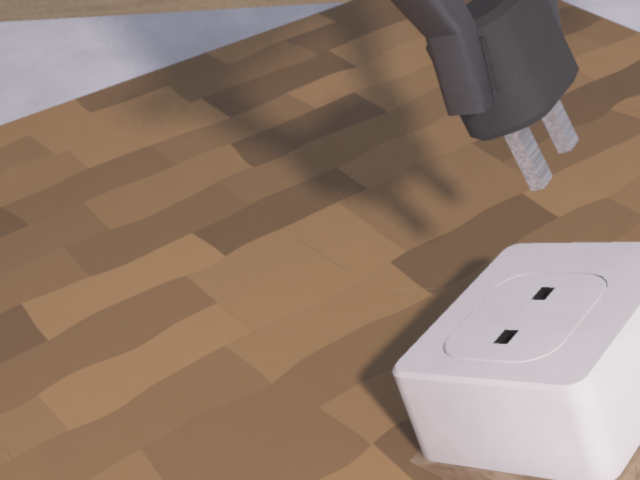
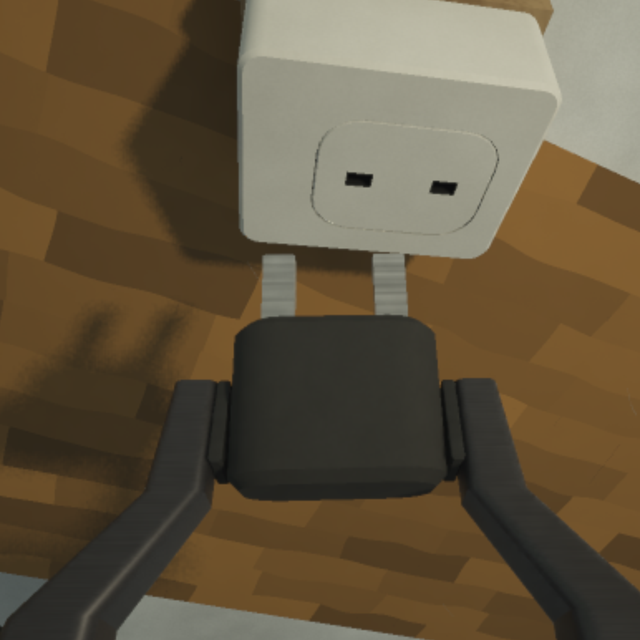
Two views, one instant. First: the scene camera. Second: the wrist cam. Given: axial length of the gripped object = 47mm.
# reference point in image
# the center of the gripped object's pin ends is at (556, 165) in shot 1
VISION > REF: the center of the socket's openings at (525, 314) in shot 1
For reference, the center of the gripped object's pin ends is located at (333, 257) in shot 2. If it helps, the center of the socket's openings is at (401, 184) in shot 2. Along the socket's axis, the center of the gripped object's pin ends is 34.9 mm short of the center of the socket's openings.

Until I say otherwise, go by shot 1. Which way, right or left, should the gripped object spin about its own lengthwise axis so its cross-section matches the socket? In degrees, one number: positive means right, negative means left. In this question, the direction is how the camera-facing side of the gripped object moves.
-7
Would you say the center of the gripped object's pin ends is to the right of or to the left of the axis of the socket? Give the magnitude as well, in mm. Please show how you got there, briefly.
Leading end at (556, 165), socket at (525, 314)
Gap along the axis ≈ 34.9 mm
Pushed straight in, it lands at (589, 279)
Its miss has a component of 71.8 px right
Scale that way ≈ 3.73 px/mm
Offset = 71.8 / 3.73 = 19.2 mm
=> 19.2 mm right
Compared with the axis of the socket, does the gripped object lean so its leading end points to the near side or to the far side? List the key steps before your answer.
If it were straight, the gripped object would be seen about 69° from end-on
It's seen about 73° from end-on
Its back end leans 73 - 69 = 4° to the far side, so its leading end points to the near side
=> near side
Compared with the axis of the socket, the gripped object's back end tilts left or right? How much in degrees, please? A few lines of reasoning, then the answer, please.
Leading end at (556, 165)
30 mm back along its center line: (507, 65)
If it were straight, that would be at (525, 60)
The difference has a component of 18.9 px left
At about 4.0 px/mm, that's 18.9 / 4.0 = 4.7 mm
Its back end leans asin(4.7 / 30) = 9° that way, so its leading end points right
=> 9 degrees left
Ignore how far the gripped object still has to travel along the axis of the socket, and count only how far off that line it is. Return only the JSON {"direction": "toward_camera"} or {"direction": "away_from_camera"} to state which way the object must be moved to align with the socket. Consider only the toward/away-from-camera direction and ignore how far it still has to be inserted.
{"direction": "toward_camera"}
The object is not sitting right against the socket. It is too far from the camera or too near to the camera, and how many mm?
Too far from the camera, by 9.6 mm.
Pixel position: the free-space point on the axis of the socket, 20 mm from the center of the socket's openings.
(504, 250)
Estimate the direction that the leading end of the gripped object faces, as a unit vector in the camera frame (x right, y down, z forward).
[0.47, 0.84, 0.26]
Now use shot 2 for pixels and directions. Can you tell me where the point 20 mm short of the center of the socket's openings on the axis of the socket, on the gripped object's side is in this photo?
(407, 243)
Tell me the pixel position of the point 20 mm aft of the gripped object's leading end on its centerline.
(335, 348)
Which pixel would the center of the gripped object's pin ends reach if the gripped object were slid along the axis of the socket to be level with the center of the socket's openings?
(333, 143)
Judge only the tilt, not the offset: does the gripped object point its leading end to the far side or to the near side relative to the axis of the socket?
near side
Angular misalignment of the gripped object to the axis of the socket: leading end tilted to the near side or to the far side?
near side
